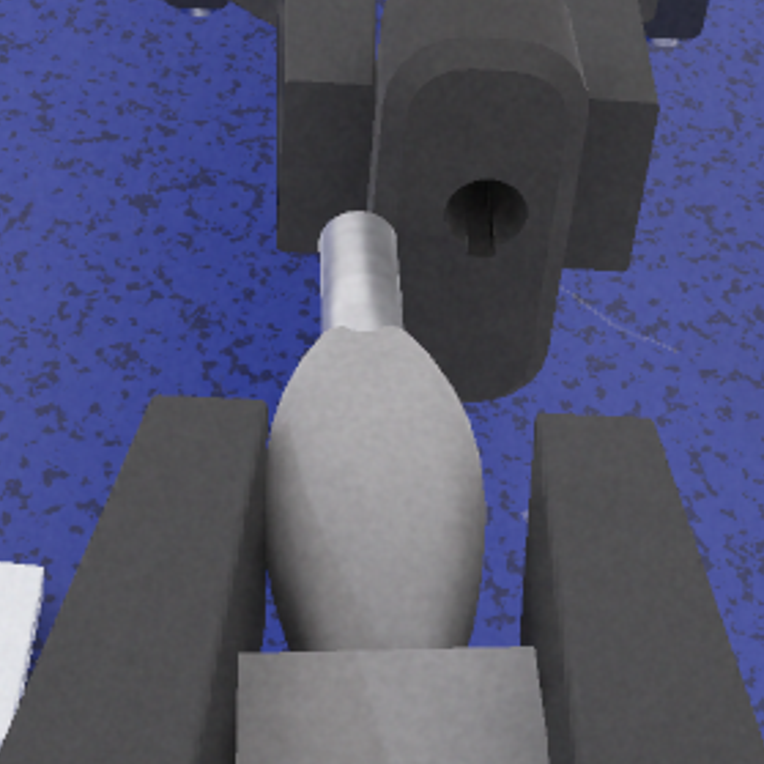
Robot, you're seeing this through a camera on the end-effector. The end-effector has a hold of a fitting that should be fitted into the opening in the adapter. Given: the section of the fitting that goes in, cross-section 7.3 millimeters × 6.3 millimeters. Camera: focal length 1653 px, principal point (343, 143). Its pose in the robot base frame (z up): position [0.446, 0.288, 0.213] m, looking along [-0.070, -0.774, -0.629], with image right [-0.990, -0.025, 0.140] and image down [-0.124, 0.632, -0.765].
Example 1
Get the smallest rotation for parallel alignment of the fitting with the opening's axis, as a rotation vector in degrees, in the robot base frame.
[6, 0, -3]

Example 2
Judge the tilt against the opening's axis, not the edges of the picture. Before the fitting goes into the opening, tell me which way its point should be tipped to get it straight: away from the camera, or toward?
Away

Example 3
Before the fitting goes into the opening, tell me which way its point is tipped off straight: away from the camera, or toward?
Toward

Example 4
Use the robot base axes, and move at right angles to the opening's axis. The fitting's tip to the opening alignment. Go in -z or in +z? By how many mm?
+z, 2.0 mm

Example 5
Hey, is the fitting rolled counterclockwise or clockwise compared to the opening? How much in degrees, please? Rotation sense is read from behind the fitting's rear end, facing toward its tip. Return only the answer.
Counterclockwise, 3.5°

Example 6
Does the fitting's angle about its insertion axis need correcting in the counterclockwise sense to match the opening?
No.

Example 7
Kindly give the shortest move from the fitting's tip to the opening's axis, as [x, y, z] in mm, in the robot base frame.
[-10.5, -0.2, 2.0]
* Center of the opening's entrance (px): (486, 213)
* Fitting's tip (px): (357, 238)
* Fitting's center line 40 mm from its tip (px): (381, 662)
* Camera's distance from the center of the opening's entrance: 13.8 cm
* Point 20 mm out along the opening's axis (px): (504, 369)
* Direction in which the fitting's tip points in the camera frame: [-0.03, -0.62, 0.78]
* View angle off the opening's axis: 34.8°
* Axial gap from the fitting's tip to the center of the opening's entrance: 3.0 mm
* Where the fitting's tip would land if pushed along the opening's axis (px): (357, 217)
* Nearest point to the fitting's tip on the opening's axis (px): (488, 234)
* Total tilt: 6.7°
